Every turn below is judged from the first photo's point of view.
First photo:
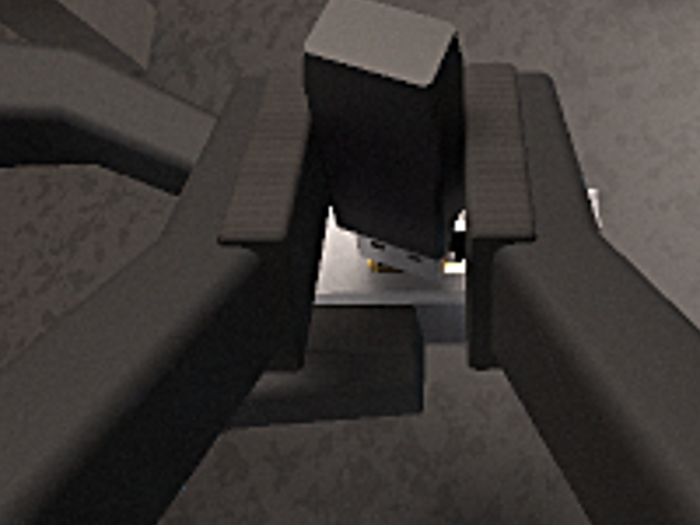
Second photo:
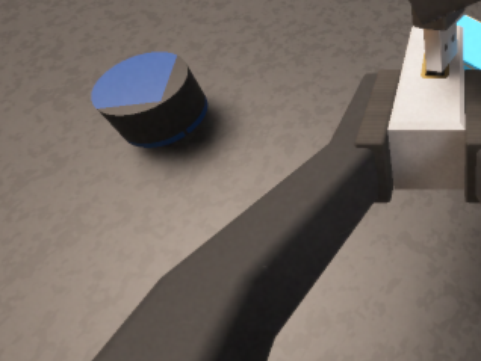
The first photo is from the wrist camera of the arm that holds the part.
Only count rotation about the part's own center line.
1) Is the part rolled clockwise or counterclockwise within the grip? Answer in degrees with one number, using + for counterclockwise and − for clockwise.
-20
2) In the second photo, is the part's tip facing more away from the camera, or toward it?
Away
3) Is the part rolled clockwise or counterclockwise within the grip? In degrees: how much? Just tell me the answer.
Clockwise, 20°
